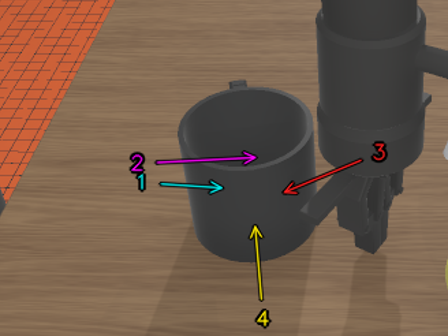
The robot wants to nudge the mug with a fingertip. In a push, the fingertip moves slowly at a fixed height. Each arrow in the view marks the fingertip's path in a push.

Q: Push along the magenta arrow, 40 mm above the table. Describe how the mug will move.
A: It slides, and turns clockwise by about 30° (seen from above).
